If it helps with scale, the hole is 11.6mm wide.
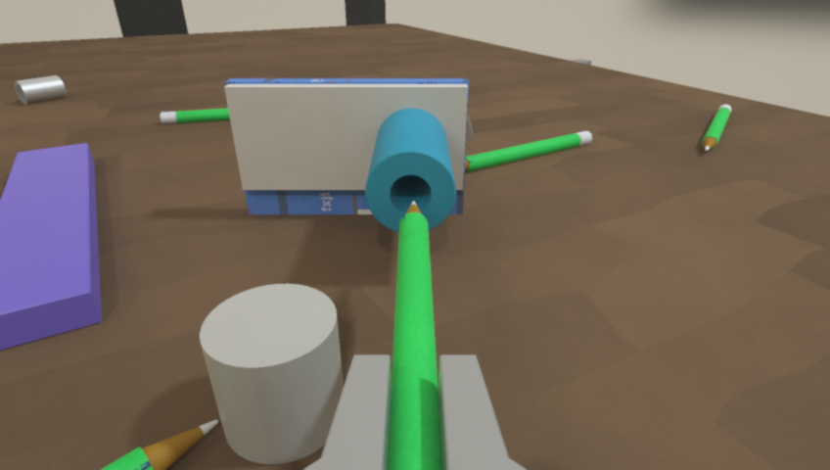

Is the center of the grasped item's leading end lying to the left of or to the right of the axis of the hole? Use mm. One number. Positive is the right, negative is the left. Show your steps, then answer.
Leading end at [413, 202], hole at [410, 194]
Gap along the axis ≈ 1.2 mm
Pushed straight in, it lands at [413, 200]
Its miss has a component of 3.0 px to the right
Scale that way ≈ 3.6 px/mm
Offset = 3.0 / 3.6 = 0.8 mm
Answer: 0.8
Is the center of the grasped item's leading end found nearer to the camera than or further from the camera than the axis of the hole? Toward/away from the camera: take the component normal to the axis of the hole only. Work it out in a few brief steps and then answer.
Leading end at [413, 202], hole at [410, 194]
Gap along the axis ≈ 1.2 mm
Pushed straight in, it lands at [413, 200]
Its miss has a component of 6.1 px further from the camera
Scale that way ≈ 3.29 px/mm
Offset = 6.1 / 3.29 = 1.9 mm
Answer: further
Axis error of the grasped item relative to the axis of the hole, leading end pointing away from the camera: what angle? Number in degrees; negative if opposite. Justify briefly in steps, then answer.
If it were straight, the grasped item would be seen about 25° from end-on
It's seen about 24° from end-on
Its rear end leans 25 - 24 = 1° nearer to the camera, so its leading end points further from the camera
Answer: 1
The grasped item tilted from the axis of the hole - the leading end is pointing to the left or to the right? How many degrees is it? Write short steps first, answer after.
Leading end at [413, 202]
50 mm back along its center line: [414, 312]
If it were straight, that would be at [412, 313]
The difference has a component of 1.2 px to the right
At about 5.32 px/mm, that's 1.2 / 5.32 = 0.2 mm
Its rear end leans asin(0.2 / 50) = 0° that way
Answer: 0°
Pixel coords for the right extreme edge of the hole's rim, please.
[431, 194]
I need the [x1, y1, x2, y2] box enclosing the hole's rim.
[389, 175, 431, 213]
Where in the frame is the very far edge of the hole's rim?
[410, 213]
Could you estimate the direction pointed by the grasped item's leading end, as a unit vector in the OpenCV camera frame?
[0.00, -0.47, 0.88]
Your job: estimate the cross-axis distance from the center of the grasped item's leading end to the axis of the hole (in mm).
2.0
